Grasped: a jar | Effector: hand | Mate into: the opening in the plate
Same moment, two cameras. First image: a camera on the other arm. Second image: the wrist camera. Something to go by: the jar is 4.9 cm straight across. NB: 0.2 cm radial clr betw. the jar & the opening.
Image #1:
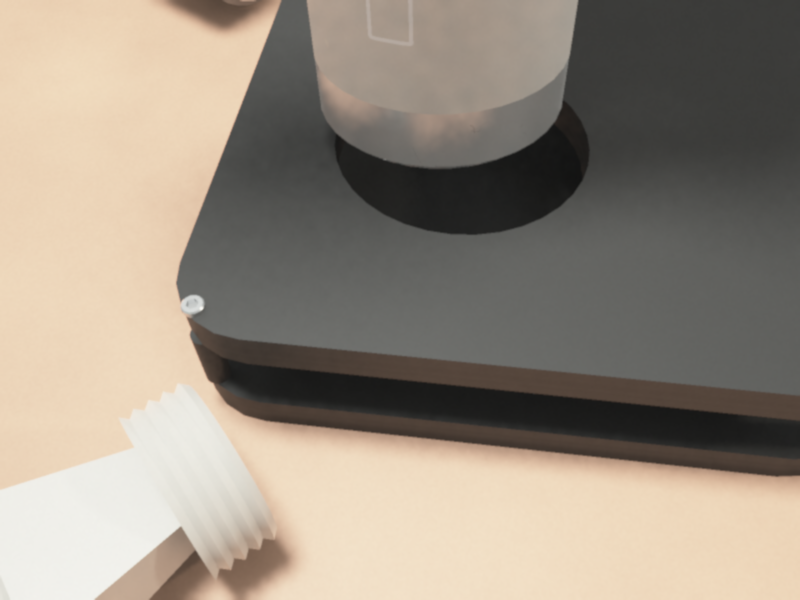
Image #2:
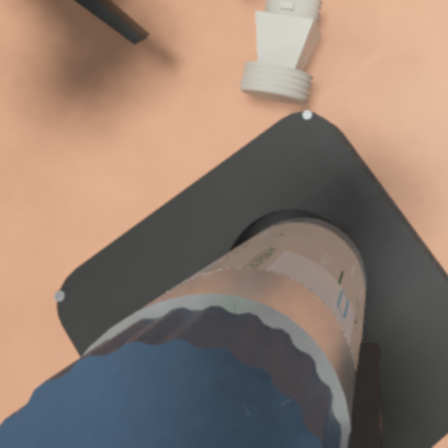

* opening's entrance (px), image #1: (461, 140)
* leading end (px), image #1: (440, 98)
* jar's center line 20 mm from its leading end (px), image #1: (441, 5)
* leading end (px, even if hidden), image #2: (301, 282)
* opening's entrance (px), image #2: (289, 277)
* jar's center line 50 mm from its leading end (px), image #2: (263, 344)
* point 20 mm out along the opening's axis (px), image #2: (272, 292)
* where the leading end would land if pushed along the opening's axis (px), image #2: (306, 278)
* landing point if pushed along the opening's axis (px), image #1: (439, 124)

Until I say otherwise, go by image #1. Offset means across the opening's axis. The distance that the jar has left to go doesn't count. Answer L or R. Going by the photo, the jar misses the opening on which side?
L

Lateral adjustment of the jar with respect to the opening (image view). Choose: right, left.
Right

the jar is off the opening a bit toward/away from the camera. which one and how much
away, 4.5 mm

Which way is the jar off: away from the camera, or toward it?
away

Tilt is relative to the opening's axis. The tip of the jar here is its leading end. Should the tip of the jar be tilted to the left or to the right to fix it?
The tip should be tilted to the left.

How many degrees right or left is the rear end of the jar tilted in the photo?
2° left.

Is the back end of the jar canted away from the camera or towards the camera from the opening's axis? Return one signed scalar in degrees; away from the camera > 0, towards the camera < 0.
4

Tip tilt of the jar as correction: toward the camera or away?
As correction, the tip should be tilted 4° away from the camera.
